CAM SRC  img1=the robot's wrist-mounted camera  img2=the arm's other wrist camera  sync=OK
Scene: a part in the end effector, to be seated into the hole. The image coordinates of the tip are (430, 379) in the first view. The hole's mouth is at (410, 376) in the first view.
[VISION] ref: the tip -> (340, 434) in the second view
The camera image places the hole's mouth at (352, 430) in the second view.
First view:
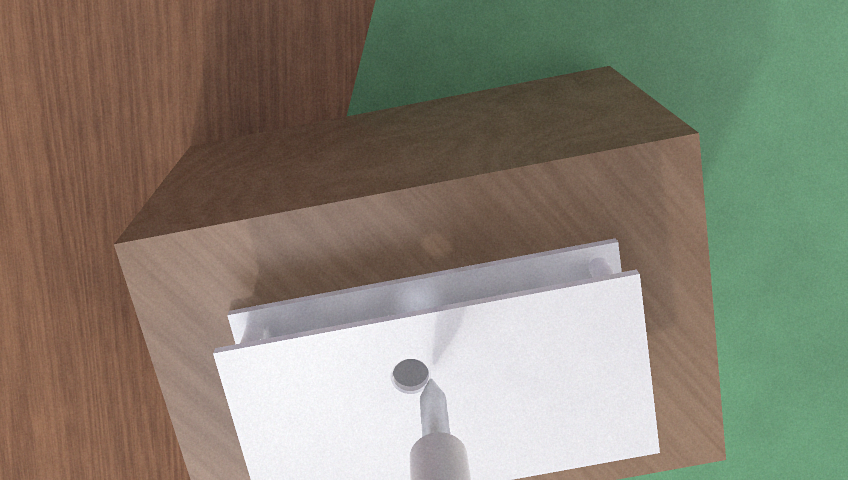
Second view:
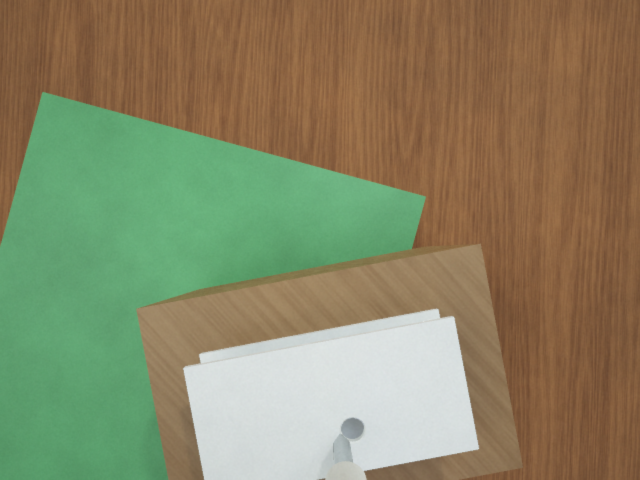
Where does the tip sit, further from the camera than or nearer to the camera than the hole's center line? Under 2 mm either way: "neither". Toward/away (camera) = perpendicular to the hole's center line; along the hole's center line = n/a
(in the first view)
neither
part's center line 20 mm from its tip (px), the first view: (435, 426)
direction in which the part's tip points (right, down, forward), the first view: [-0.04, -0.35, 0.94]
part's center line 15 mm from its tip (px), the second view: (342, 454)
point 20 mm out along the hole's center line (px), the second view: (357, 456)
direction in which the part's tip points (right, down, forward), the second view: [0.00, 0.00, 1.00]
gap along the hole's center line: 2.7 mm
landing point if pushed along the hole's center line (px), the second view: (340, 431)
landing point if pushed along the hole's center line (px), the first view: (430, 374)
